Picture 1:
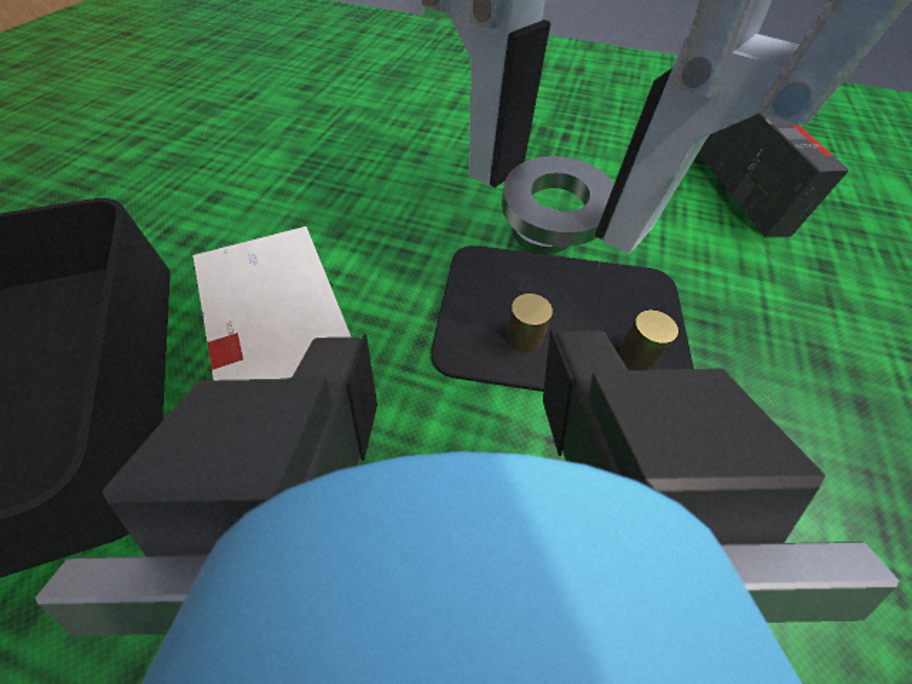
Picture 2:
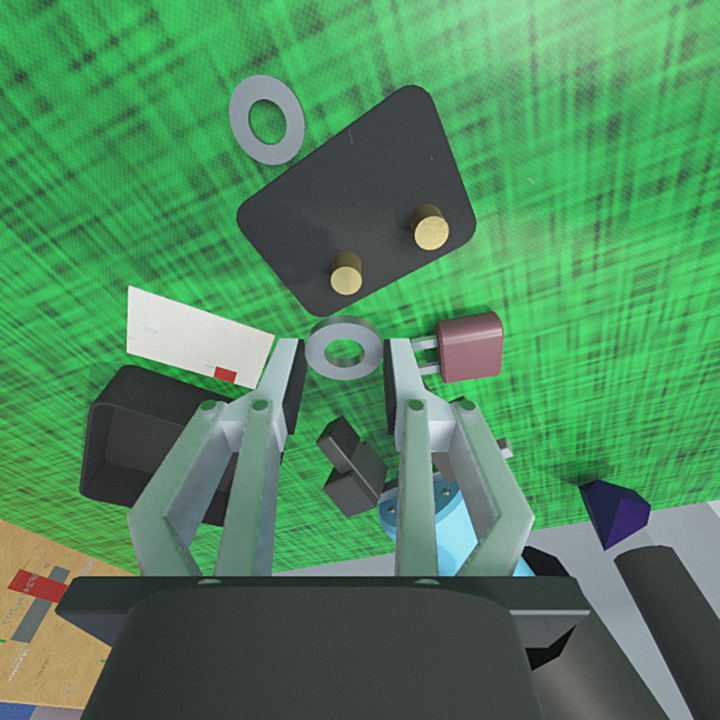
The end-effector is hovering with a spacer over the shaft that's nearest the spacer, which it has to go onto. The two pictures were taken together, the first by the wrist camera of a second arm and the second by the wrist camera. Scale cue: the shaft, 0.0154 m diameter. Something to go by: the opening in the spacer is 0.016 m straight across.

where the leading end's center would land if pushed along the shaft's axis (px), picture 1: (527, 314)
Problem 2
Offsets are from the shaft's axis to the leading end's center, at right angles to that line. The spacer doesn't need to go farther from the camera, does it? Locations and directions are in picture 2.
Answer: No, it doesn't.
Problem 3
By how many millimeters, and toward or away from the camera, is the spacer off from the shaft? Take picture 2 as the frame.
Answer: 3.4 mm away from the camera.
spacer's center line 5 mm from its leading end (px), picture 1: (560, 192)
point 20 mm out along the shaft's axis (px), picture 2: (345, 301)
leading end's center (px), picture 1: (556, 207)
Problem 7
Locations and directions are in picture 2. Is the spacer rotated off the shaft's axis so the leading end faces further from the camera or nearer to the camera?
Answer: nearer
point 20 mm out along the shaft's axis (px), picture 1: (542, 271)
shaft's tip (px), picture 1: (532, 308)
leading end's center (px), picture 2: (344, 344)
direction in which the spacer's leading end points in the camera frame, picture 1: [0.00, 0.52, 0.85]
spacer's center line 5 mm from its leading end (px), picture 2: (344, 353)
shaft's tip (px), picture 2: (346, 281)
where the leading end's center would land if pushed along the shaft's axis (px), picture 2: (346, 287)
